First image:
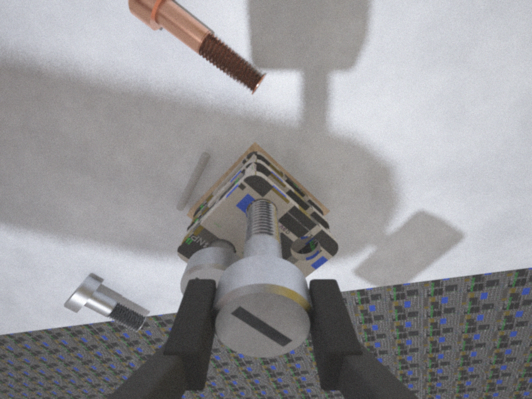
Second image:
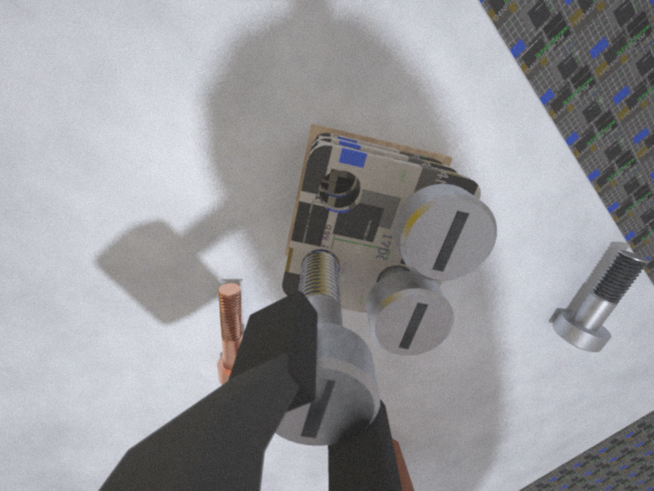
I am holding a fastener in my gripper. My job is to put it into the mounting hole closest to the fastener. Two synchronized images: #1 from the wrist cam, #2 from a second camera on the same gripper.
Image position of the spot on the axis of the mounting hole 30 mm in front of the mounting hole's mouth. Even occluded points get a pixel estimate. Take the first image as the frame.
x=262, y=238
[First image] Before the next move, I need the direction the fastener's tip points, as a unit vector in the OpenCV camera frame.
[0.00, -0.43, 0.90]
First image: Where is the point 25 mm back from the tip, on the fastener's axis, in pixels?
x=262, y=233
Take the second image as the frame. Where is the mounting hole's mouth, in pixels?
x=320, y=266
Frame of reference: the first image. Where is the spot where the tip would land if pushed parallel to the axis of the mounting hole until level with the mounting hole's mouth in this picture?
x=262, y=212
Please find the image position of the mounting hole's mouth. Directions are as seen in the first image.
x=261, y=212
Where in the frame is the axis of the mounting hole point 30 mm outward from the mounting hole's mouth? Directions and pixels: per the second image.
x=320, y=299
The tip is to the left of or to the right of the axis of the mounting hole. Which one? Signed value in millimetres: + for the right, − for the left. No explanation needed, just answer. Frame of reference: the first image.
1
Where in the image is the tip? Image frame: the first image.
x=262, y=212
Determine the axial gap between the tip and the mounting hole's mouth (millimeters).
0
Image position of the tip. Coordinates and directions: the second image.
x=319, y=266
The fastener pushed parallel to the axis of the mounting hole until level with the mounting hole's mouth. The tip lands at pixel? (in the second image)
x=319, y=266
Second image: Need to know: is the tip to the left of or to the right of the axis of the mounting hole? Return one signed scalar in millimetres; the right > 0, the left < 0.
-1
